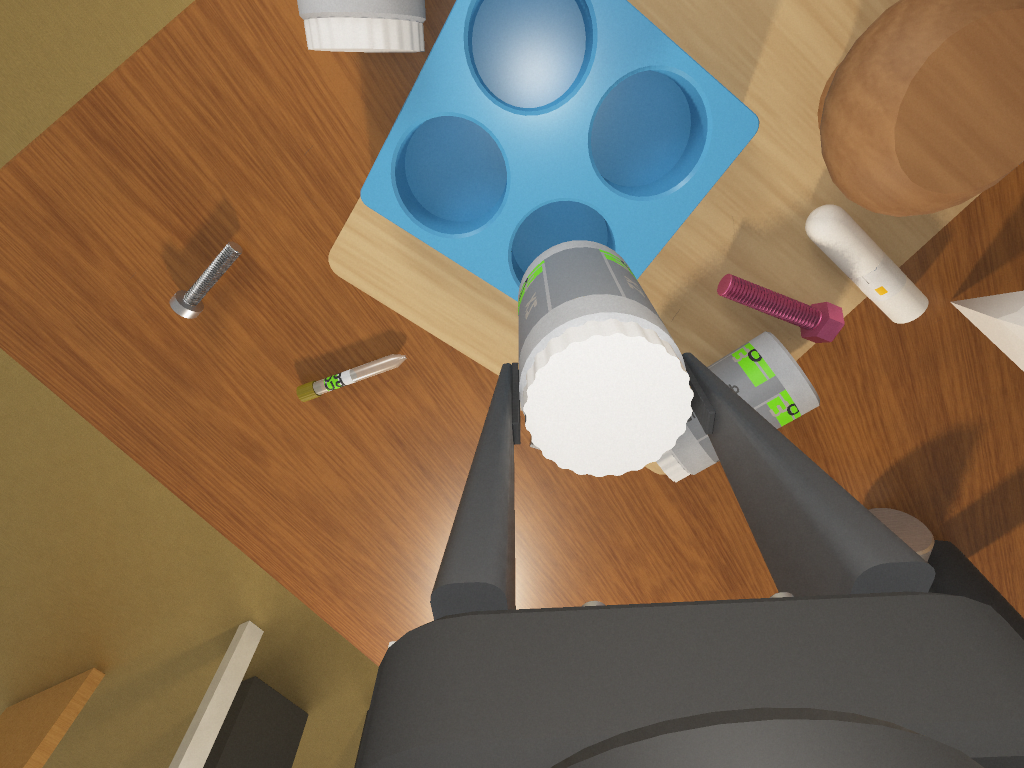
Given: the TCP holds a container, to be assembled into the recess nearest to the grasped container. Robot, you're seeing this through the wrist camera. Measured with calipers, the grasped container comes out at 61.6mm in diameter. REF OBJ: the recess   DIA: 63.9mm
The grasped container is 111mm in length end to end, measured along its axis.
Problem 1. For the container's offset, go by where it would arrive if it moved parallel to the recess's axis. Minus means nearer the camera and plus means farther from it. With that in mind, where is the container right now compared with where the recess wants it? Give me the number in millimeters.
+6.6 mm
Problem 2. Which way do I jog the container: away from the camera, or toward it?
toward
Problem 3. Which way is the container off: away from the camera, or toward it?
away
